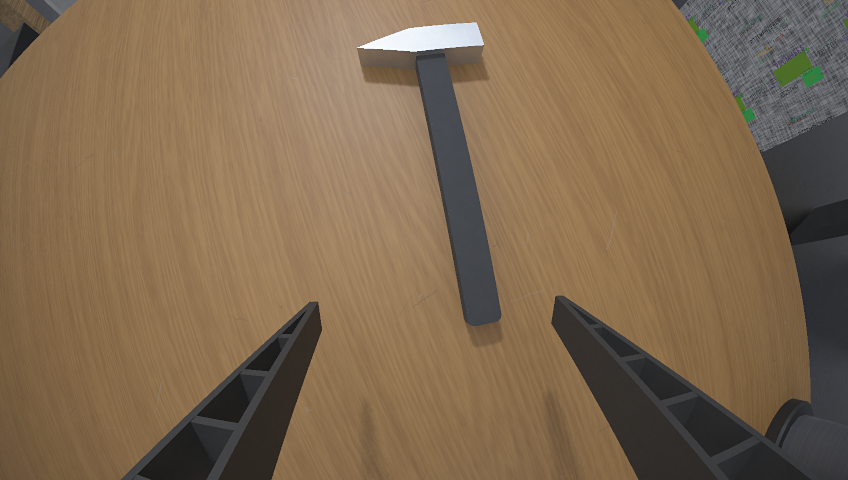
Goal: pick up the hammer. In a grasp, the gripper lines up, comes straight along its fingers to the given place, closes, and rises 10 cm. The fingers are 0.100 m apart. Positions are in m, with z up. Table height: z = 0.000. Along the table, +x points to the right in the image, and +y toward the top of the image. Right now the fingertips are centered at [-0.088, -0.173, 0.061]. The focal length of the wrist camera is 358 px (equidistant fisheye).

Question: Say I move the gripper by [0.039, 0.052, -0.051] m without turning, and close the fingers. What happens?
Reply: It swings in the fingers, since they grip too far from its center of mass.

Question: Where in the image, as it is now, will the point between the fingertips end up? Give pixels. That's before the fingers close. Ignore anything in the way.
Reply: [499, 217]

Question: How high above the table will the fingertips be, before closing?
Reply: 0.011 m

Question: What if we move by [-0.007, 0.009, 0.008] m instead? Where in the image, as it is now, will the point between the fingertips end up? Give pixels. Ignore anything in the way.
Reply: [423, 293]

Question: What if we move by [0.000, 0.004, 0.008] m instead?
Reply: [440, 305]

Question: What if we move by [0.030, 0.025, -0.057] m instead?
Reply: [483, 265]

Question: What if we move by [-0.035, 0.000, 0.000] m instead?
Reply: [353, 314]

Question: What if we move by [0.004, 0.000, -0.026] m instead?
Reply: [444, 311]

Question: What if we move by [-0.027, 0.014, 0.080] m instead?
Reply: [328, 272]

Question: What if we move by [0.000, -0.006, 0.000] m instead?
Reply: [439, 329]

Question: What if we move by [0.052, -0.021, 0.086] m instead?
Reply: [690, 418]
